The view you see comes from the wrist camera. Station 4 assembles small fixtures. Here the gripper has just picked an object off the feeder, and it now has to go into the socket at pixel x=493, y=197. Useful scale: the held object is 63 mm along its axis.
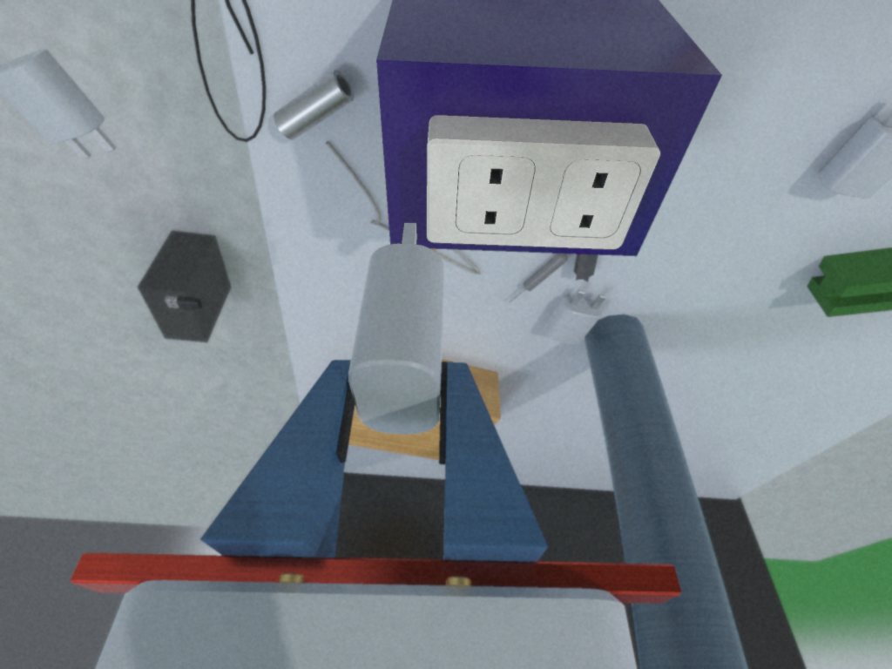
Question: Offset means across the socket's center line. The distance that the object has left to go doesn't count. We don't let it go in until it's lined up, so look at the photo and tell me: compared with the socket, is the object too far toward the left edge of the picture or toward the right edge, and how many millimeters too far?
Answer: Toward the left edge, 32.9 mm
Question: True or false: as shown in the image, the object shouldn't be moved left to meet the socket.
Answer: True
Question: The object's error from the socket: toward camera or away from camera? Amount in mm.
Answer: Toward camera, 12.5 mm.
